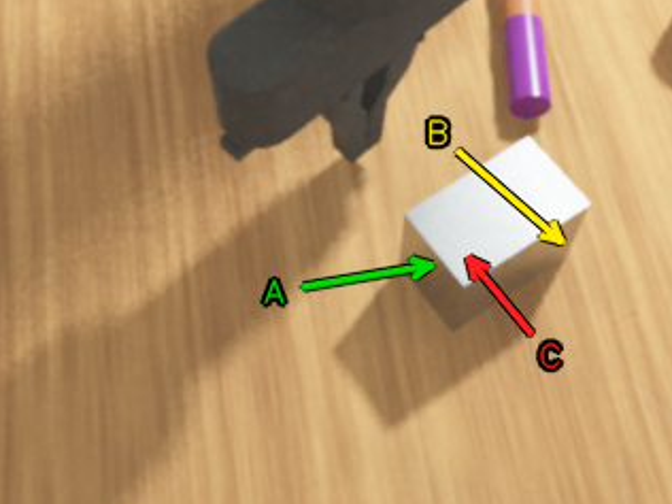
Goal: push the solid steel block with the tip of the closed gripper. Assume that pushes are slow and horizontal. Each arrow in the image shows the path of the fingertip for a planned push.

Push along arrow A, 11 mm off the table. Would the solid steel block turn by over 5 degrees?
No.
